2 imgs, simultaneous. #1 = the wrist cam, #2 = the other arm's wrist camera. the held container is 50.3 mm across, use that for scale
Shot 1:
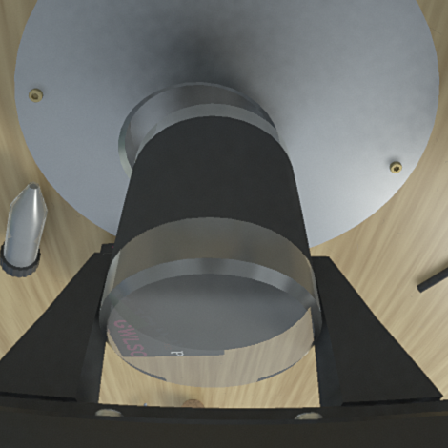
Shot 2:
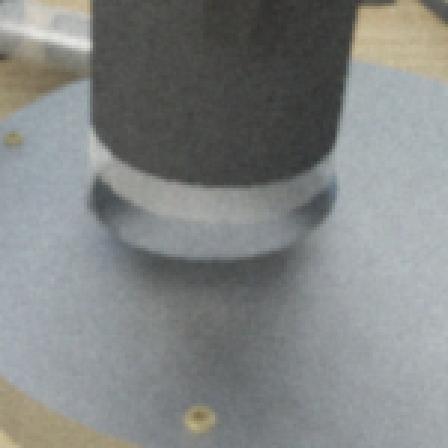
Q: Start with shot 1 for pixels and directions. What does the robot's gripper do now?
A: Swing the held container's rear end 3.3 deg further from the camera, pivoting on its leading end. Shift the held container 5 mm to the left. Then guide it straight in.
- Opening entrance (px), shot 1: [198, 153]
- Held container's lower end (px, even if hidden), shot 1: [213, 169]
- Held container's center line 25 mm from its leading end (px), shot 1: [212, 220]
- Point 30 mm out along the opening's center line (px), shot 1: [194, 215]
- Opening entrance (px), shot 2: [209, 180]
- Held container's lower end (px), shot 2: [210, 158]
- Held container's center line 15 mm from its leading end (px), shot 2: [215, 94]
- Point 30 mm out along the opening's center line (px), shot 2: [210, 55]
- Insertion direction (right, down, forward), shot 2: [0.02, 0.82, 0.58]
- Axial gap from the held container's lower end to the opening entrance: 9 mm
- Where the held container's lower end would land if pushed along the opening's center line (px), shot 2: [210, 193]
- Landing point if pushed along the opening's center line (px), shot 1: [213, 153]
